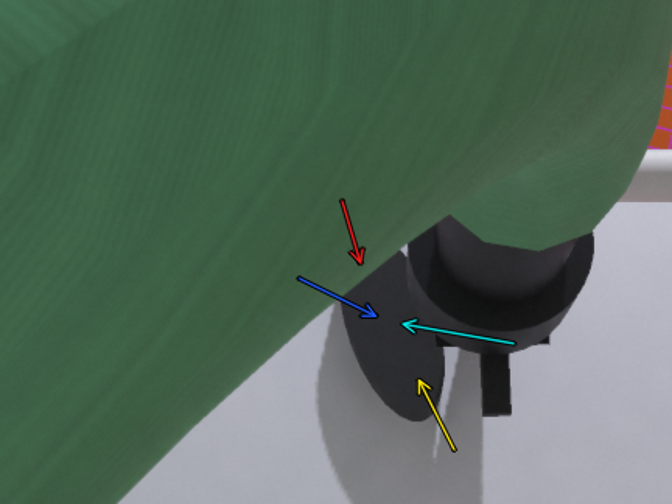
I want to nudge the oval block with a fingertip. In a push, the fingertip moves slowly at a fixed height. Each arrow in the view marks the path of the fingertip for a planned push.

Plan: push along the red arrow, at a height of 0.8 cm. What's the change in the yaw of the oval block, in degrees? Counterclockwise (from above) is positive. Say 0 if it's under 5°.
0
